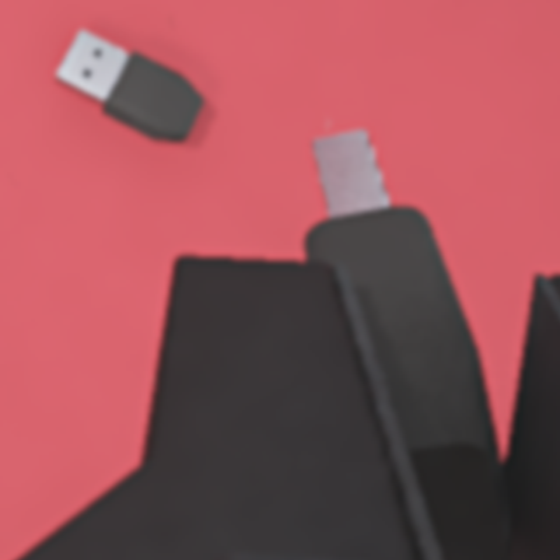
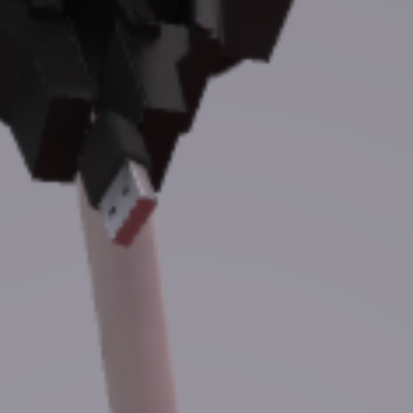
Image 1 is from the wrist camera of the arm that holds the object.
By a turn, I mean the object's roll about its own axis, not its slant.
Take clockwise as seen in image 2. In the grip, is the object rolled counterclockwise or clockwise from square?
Clockwise

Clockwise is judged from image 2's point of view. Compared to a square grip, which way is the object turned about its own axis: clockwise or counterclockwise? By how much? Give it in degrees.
Clockwise, 17°

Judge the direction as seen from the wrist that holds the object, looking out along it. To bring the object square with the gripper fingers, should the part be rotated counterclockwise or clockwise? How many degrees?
Clockwise, 17°

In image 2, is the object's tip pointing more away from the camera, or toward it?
Toward
